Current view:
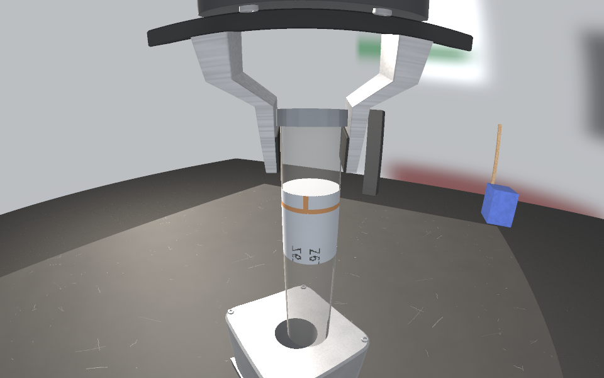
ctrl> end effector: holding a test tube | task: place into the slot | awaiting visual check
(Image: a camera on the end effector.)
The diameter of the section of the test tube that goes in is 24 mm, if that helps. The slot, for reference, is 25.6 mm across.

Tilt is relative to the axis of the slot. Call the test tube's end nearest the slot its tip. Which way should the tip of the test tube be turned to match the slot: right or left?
Left
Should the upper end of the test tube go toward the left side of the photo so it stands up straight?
No
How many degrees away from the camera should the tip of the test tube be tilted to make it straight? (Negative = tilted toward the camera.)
-3°
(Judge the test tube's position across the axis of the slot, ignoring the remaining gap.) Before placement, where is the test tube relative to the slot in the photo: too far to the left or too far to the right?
It's too far to the right.
